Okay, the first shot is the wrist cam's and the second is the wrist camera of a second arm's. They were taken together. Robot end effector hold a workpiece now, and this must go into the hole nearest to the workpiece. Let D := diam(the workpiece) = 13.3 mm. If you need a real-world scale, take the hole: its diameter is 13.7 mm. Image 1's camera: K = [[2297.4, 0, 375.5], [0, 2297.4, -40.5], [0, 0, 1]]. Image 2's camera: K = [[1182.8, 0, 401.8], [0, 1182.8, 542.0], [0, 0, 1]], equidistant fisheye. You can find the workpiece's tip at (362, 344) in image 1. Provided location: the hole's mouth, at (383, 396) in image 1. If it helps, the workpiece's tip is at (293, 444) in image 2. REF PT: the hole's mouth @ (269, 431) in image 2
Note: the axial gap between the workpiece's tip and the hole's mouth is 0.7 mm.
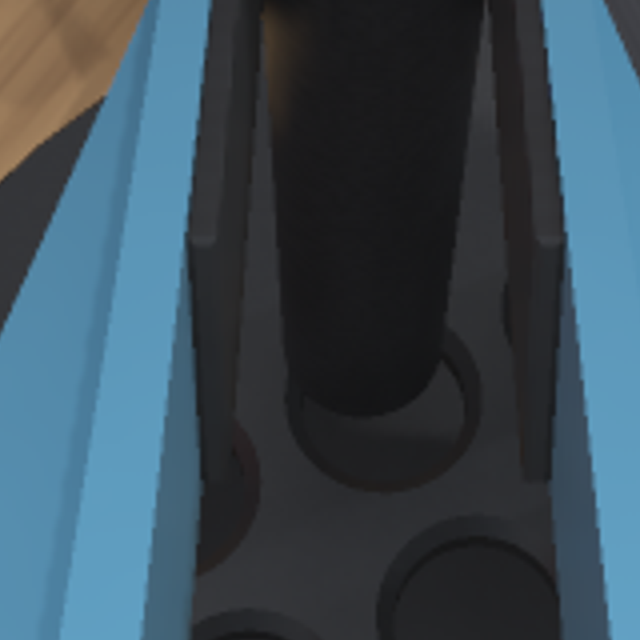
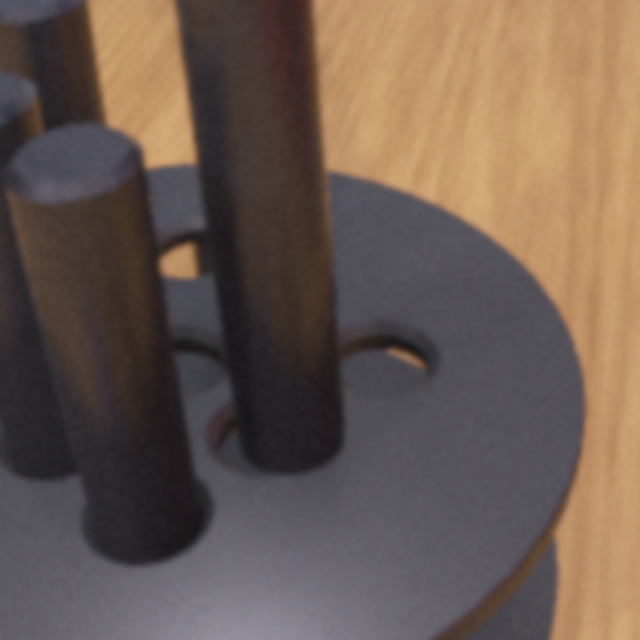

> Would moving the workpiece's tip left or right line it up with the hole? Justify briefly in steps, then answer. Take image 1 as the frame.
Bottom at (362, 344), hole at (383, 396)
Gap along the axis ≈ 0.7 mm
Pushed straight in, it lands at (362, 347)
Its miss has a component of 21.0 px left
Scale that way ≈ 12.04 px/mm
Offset = 21.0 / 12.04 = 1.7 mm
Final answer: right
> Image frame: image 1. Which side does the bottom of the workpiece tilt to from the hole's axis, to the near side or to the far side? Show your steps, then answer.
Bottom at (362, 344)
50 mm back along its center line: (370, 84)
If it were straight, that would be at (358, 60)
The difference has a component of 24.7 px to the near side
At about 13.73 px/mm, that's 24.7 / 13.73 = 1.8 mm
Its back end leans asin(1.8 / 50) = 2° that way, so its bottom points to the far side
Final answer: far side
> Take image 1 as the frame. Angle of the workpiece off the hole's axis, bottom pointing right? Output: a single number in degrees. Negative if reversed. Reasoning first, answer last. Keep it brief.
Bottom at (362, 344)
50 mm back along its center line: (370, 84)
If it were straight, that would be at (358, 60)
The difference has a component of 12.1 px right
At about 15.53 px/mm, that's 12.1 / 15.53 = 0.8 mm
Its back end leans asin(0.8 / 50) = 1° that way, so its bottom points left
Final answer: -1
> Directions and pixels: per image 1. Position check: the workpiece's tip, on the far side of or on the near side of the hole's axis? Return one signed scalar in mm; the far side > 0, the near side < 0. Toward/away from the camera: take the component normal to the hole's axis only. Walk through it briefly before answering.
Image 1: bottom at (362, 344), hole at (383, 396)
Image 2: bottom at (293, 444), hole at (269, 431)
Let g be the gap along the axis, d the offset away from image 1's camera, and s the offset to the right in image 1
s ≈ -1.7 mm
In image 1 it looks 4.2 mm out along the axis: 0.34 g + 0.94 d + 0.01 s = 4.2
In image 2 it looks -2.0 mm out along the axis: 0.73 g - 0.66 d - 0.18 s = -2.0
Solving: g = 0.7 mm, d = 4.2 mm
Final answer: 4.2
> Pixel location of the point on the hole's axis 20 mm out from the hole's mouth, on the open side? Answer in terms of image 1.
(384, 303)
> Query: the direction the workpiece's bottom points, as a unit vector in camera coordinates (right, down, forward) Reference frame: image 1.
[-0.02, 0.48, 0.88]
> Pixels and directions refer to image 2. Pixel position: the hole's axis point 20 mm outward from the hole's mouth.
(256, 304)
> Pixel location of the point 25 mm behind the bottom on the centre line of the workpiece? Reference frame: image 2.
(273, 277)
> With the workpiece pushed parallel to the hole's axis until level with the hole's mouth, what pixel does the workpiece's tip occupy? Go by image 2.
(293, 448)
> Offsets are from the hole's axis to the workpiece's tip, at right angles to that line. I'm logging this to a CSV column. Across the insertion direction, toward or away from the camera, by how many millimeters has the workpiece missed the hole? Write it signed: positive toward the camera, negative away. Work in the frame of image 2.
3.6
